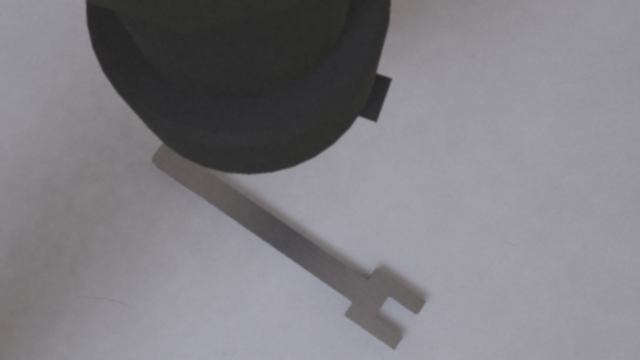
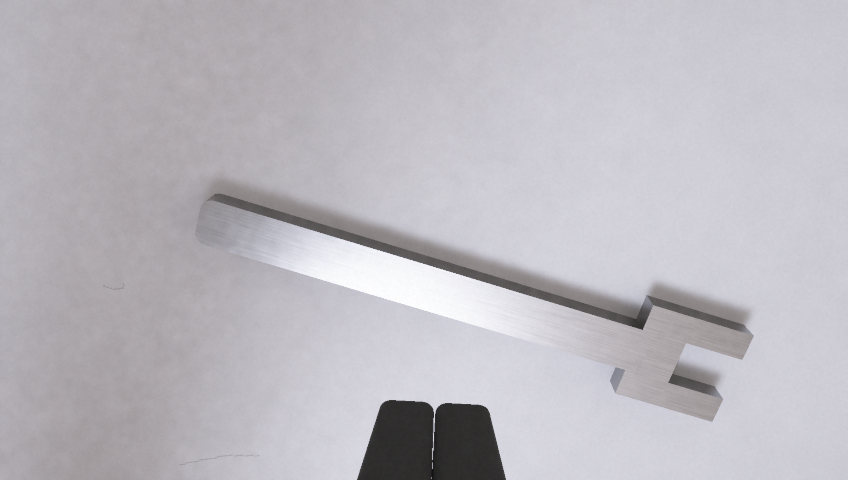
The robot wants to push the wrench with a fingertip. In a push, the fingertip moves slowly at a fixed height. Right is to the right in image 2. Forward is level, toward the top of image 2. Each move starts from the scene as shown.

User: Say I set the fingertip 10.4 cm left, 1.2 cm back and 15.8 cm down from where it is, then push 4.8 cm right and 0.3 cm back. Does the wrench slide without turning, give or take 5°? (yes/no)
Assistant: yes

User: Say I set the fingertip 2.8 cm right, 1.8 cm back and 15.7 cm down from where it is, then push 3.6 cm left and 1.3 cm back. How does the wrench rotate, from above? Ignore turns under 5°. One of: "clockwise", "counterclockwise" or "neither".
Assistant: counterclockwise

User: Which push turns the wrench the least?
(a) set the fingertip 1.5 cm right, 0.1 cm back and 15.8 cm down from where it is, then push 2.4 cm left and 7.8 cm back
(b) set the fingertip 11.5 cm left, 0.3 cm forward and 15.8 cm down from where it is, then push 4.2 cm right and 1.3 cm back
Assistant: (b)
